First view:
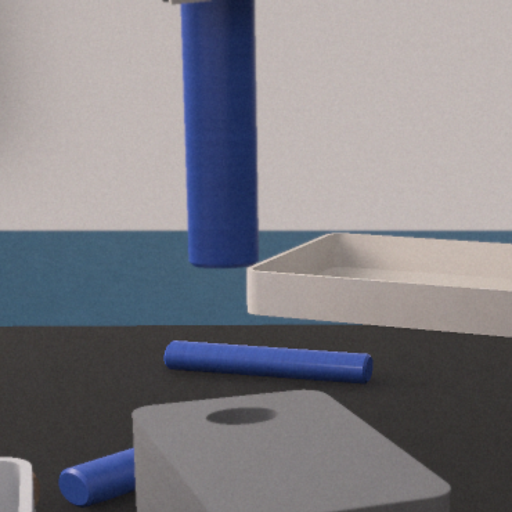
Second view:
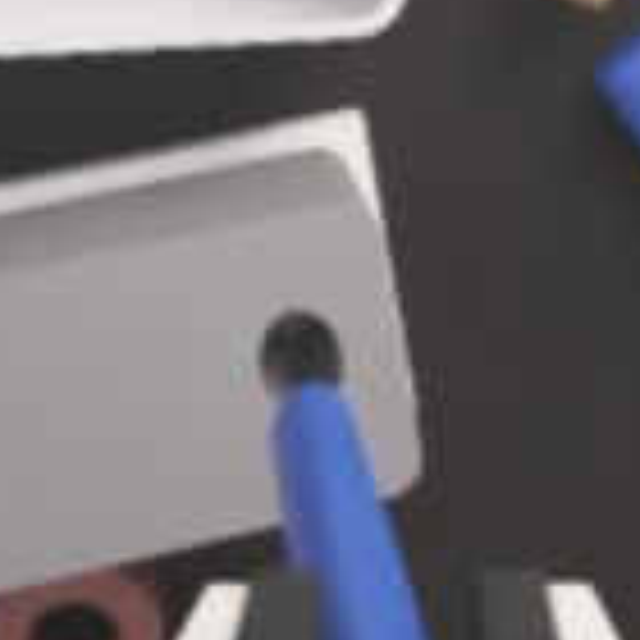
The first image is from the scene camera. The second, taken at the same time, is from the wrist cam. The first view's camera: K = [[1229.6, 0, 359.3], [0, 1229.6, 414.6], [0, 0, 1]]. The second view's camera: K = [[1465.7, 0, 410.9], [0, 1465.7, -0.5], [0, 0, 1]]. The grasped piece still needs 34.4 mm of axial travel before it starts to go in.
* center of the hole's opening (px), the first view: [242, 415]
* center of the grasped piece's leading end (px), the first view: [224, 264]
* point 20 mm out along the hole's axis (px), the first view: [240, 328]
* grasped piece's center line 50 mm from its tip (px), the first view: [218, 18]
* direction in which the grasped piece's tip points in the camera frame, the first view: [-0.01, 0.96, 0.30]
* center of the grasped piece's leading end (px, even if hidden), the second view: [313, 438]
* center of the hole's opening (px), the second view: [301, 362]
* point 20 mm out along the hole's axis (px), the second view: [315, 417]
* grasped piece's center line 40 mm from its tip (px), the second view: [355, 609]
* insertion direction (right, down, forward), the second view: [-0.16, -0.12, 0.98]
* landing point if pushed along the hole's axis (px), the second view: [290, 341]
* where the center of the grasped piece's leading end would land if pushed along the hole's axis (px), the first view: [227, 418]
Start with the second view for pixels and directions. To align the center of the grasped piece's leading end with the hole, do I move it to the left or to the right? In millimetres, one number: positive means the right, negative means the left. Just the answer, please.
0.9
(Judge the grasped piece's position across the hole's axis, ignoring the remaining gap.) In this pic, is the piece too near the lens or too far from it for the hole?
Too near
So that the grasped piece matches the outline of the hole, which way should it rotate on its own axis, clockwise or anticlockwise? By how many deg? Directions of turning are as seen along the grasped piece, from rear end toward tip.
anticlockwise, 11 deg
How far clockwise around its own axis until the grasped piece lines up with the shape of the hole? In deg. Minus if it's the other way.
-11
